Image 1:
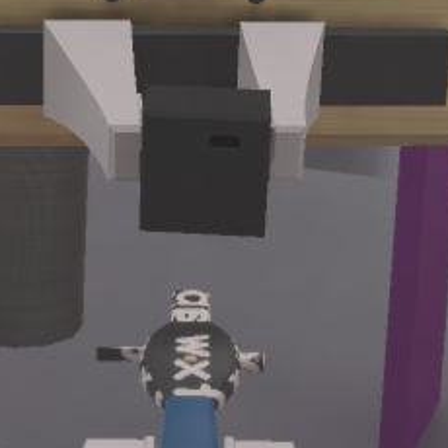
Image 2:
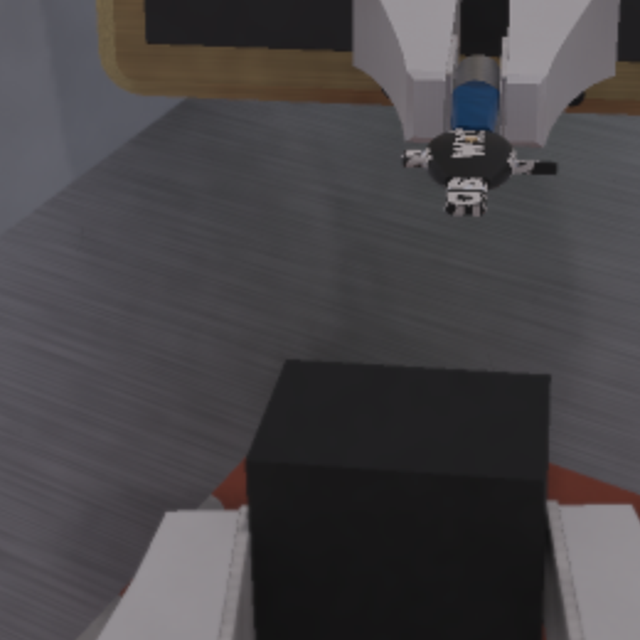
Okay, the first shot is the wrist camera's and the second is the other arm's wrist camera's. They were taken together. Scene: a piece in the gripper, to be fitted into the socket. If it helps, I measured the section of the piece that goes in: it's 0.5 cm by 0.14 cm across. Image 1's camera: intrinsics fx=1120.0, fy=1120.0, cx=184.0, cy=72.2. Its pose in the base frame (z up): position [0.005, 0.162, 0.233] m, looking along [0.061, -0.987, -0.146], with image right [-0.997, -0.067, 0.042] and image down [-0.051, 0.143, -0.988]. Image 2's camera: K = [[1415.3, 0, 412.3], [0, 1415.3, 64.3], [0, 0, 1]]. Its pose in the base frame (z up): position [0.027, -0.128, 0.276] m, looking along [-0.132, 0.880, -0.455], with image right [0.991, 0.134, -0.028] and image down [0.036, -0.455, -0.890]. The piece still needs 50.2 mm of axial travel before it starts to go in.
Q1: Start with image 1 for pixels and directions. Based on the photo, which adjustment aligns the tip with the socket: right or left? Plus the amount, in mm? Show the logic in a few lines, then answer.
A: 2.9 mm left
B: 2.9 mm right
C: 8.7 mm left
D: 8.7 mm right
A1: Tip at [191, 294], socket at [224, 142]
Gap along the axis ≈ 50.2 mm
Pushed straight in, it lands at [206, 159]
Its miss has a component of 16.3 px left
Scale that way ≈ 5.65 px/mm
Offset = 16.3 / 5.65 = 2.9 mm
=> B
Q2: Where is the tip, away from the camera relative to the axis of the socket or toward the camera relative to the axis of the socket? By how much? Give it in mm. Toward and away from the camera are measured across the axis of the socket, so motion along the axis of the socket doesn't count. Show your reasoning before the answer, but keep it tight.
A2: Image 1: tip at [191, 294], socket at [224, 142]
Image 2: tip at [465, 210], socket at [380, 409]
Let g be the gap along the axis, d the offset away from image 1's camera, and s the offset to the right in image 1
s ≈ -2.9 mm
In image 1 it looks 20.8 mm out along the axis: 0.35 g + 0.94 d + 0.02 s = 20.8
In image 2 it looks 25.4 mm out along the axis: 0.55 g - 0.8 d - 0.24 s = 25.4
Solving: g = 50.1 mm, d = 3.5 mm
=> away, 3.5 mm
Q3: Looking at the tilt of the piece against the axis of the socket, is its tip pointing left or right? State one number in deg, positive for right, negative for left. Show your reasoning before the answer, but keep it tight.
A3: Tip at [191, 294]
30 mm back along its center line: [189, 430]
If it were straight, that would be at [176, 426]
The difference has a component of 13.6 px right
At about 9.16 px/mm, that's 13.6 / 9.16 = 1.5 mm
Its tail end leans asin(1.5 / 30) = 3° that way, so its tip points left
=> -3
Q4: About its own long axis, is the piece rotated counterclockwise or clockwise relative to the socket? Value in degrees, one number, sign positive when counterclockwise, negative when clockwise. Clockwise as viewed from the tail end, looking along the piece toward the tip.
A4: 1
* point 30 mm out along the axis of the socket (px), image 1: [219, 211]
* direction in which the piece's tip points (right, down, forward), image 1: [0.01, -0.31, 0.95]
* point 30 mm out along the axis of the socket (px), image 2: [420, 257]
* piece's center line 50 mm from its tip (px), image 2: [477, 81]
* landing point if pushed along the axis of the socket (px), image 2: [414, 445]
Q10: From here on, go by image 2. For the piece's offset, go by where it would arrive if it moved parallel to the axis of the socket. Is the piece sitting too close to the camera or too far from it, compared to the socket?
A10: Too far
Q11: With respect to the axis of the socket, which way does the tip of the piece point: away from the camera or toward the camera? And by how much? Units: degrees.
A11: toward, 1°
